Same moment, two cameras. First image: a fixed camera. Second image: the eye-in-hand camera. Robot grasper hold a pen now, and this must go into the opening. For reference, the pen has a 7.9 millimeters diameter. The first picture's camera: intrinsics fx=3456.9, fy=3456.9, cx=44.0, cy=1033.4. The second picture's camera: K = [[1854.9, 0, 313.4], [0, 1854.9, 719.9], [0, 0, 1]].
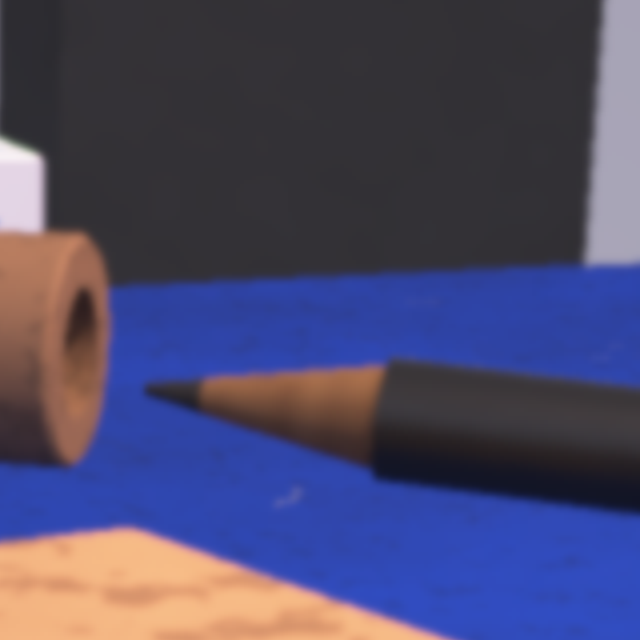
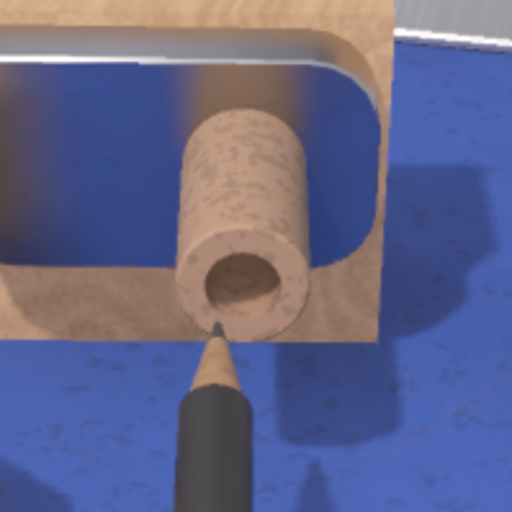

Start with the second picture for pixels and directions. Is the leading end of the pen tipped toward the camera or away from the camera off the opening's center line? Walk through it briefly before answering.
If it were straight, the pen would be seen about 32° from end-on
It's seen about 36° from end-on
Its back end leans 36 - 32 = 4° away from the camera, so its leading end points toward the camera
Answer: toward
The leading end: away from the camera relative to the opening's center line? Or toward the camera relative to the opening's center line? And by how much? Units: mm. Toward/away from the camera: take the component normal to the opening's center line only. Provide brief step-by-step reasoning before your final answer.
The second picture: leading end at (218, 324), opening at (243, 286)
The first picture: leading end at (145, 388), opening at (80, 352)
Let g be the gap along the axis, d the offset away from the second picture's camera, and s the offset to the right in the second picture
s ≈ -2.7 mm
In the second picture it looks 4.1 mm out along the axis: 0.52 g + 0.85 d + 0.01 s = 4.1
In the first picture it looks 4.3 mm out along the axis: 0.96 g + 0.04 d + 0.26 s = 4.3
Solving: g = 5.1 mm, d = 1.7 mm
Answer: 1.7 mm away
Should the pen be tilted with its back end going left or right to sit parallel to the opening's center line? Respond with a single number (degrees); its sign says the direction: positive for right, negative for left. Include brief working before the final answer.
Leading end at (218, 324)
20 mm back along its center line: (214, 439)
If it were straight, that would be at (215, 431)
The difference has a component of 0.0 px left
At about 9.76 px/mm, that's 0.0 / 9.76 = 0.0 mm
Its back end leans asin(0.0 / 20) = 0° that way
Answer: 0
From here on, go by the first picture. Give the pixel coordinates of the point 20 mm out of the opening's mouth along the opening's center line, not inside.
(380, 372)
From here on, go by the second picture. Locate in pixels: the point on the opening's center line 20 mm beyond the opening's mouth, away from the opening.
(241, 389)
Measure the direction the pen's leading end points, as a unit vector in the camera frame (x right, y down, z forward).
[-0.02, -0.74, 0.67]
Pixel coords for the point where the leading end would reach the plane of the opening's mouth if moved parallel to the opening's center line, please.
(218, 299)
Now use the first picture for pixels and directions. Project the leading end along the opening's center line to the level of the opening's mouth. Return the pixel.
(68, 383)
